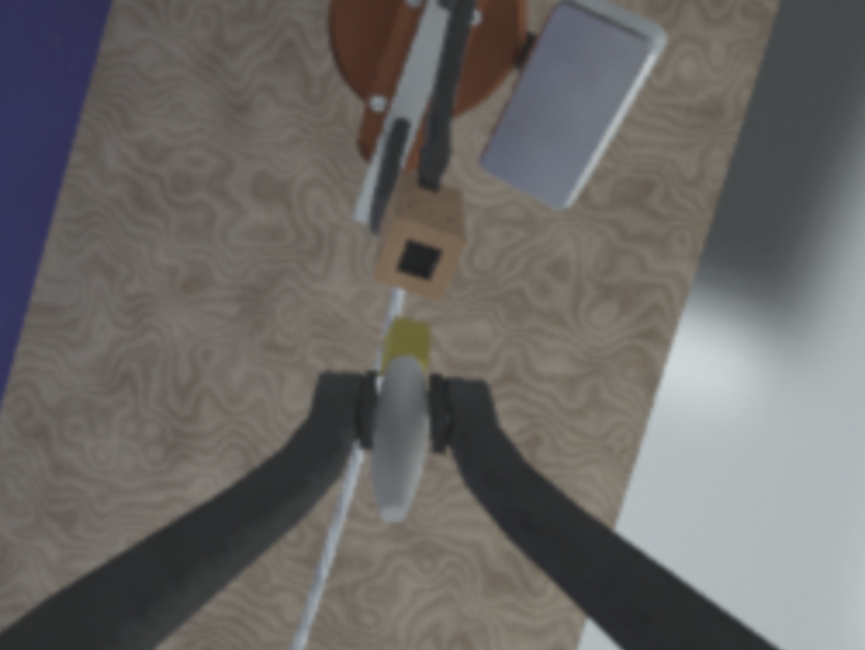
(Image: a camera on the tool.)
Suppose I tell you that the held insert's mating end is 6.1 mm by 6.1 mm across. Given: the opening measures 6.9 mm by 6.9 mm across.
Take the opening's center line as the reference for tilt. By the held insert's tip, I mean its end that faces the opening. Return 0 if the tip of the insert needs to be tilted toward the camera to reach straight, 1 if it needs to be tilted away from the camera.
1

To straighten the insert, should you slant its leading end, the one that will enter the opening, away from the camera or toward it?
away

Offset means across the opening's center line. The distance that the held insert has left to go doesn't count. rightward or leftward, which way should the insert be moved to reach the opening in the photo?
rightward

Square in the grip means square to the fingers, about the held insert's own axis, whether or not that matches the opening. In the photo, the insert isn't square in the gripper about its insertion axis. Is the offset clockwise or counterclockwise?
Clockwise

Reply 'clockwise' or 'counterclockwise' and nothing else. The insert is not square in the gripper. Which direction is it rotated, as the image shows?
clockwise

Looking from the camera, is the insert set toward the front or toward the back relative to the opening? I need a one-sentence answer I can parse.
It is set toward the back.

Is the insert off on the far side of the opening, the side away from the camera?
Yes
